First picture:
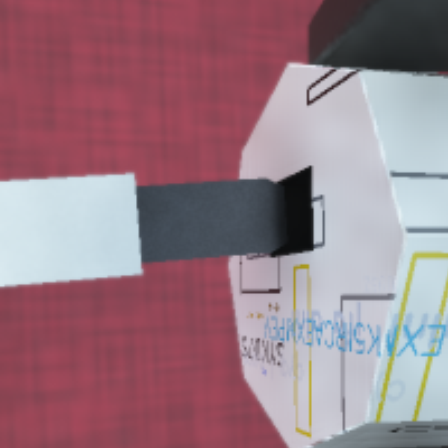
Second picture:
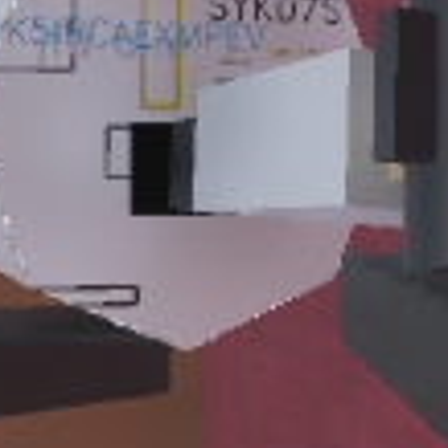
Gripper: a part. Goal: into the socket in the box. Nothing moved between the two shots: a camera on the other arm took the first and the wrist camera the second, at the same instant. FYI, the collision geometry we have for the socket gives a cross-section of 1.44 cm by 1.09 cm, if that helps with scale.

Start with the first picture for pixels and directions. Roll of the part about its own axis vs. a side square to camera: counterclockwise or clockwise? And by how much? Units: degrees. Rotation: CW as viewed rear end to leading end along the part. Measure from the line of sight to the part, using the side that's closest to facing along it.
counterclockwise, 1°
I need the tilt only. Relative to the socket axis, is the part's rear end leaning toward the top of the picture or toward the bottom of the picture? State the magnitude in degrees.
down, 5°
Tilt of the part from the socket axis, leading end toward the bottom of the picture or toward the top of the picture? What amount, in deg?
up, 5°
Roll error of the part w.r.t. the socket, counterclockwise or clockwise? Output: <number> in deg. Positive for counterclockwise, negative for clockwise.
-5
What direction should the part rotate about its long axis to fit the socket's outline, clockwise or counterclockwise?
counterclockwise
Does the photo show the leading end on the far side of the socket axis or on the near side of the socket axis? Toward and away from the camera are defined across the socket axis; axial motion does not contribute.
far side
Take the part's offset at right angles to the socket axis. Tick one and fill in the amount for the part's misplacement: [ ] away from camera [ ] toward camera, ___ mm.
Away from camera, 2.4 mm
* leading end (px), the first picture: [271, 216]
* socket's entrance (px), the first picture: [289, 215]
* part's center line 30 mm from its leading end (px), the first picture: [56, 231]
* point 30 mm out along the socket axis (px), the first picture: [70, 210]
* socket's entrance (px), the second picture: [188, 169]
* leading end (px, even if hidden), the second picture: [213, 170]
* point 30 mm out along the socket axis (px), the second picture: [323, 182]
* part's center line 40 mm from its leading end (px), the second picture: [422, 146]
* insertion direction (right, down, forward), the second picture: [-0.26, 0.03, 0.97]
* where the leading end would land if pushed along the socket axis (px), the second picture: [207, 170]
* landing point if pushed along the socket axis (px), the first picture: [282, 216]
